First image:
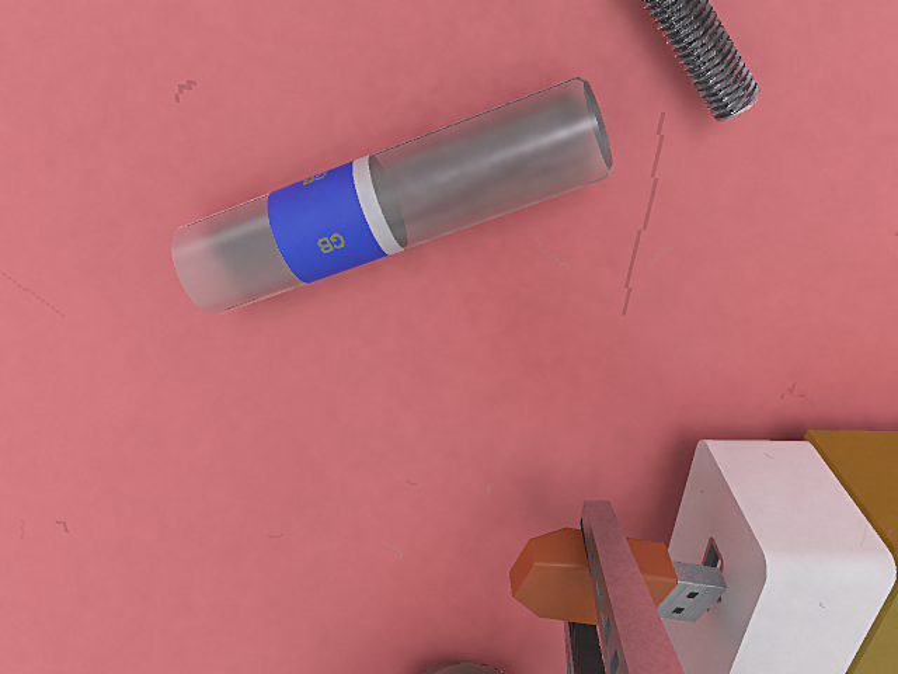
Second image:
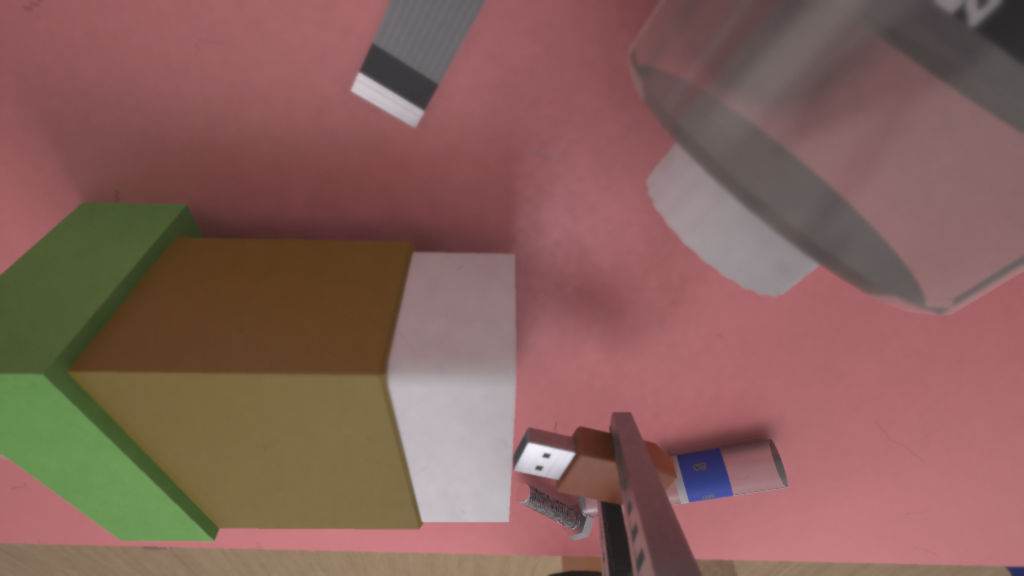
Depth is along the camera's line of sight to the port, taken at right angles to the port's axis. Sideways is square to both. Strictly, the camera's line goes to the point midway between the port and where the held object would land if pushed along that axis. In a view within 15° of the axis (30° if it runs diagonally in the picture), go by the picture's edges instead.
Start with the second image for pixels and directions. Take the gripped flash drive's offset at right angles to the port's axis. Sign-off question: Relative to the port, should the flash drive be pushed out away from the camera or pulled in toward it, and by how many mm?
Out away from the camera, 2.3 mm
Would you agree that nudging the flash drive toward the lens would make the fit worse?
Yes
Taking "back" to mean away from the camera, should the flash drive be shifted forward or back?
back
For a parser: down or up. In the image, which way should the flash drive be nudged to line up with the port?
up
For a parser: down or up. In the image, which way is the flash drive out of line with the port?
down
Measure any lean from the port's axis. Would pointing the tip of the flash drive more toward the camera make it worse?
Yes
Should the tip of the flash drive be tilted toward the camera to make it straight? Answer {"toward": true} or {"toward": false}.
{"toward": false}
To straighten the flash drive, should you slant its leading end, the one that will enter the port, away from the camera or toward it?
away
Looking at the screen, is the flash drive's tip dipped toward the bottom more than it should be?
No
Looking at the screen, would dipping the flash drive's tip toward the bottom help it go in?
Yes
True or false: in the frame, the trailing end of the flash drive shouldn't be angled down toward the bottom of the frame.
True
